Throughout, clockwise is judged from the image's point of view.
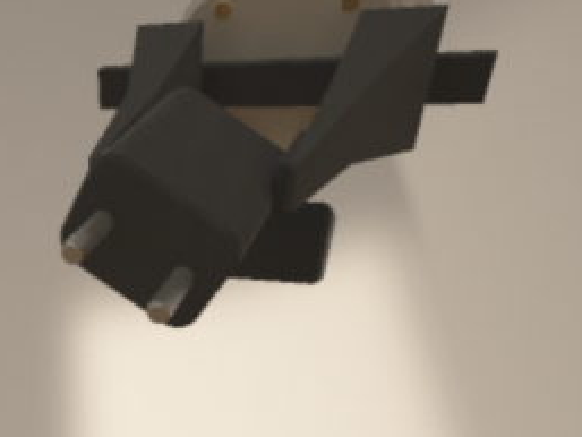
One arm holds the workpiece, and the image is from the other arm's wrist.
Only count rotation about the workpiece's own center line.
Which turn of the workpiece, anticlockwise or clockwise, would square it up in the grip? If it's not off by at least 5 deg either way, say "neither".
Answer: Anticlockwise

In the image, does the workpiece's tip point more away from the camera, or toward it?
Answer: Toward
